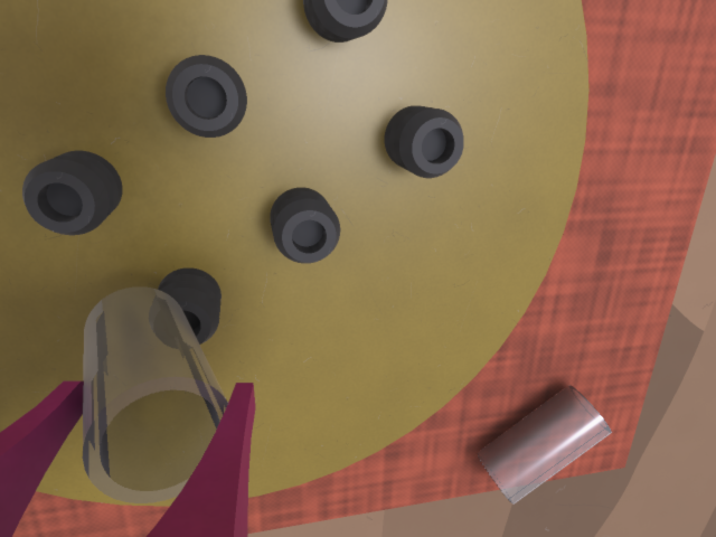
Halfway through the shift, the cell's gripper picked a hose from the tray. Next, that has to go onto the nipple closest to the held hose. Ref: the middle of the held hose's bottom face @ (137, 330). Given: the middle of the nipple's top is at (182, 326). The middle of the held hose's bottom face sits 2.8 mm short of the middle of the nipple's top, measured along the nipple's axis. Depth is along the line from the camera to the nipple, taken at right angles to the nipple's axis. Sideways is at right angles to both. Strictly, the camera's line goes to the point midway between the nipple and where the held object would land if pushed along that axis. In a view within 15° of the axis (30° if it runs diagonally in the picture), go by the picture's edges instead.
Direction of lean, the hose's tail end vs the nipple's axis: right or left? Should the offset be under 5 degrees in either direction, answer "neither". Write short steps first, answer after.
Leading end at (137, 330)
30 mm back along its center line: (153, 397)
If it were straight, that would be at (101, 417)
The difference has a component of 43.4 px right
At about 6.48 px/mm, that's 43.4 / 6.48 = 6.7 mm
Its tail end leans asin(6.7 / 30) = 13° that way, so its leading end points left
Answer: right
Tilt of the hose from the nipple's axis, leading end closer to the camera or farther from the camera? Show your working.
Leading end at (137, 330)
30 mm back along its center line: (153, 397)
If it were straight, that would be at (101, 417)
The difference has a component of 24.6 px closer to the camera
At about 5.13 px/mm, that's 24.6 / 5.13 = 4.8 mm
Its tail end leans asin(4.8 / 30) = 9° that way, so its leading end points farther from the camera
Answer: farther
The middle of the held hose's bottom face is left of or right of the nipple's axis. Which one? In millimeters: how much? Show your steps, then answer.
Leading end at (137, 330), nipple at (182, 326)
Gap along the axis ≈ 2.8 mm
Pushed straight on, it lands at (139, 324)
Its miss has a component of 41.5 px left
Scale that way ≈ 4.66 px/mm
Offset = 41.5 / 4.66 = 8.9 mm
Answer: left, 8.9 mm
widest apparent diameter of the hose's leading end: 103 px
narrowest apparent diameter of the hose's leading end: 85 px
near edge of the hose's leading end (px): (149, 287)
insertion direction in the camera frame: [-0.22, -0.36, 0.91]
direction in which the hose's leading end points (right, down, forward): [-0.48, -0.27, 0.84]
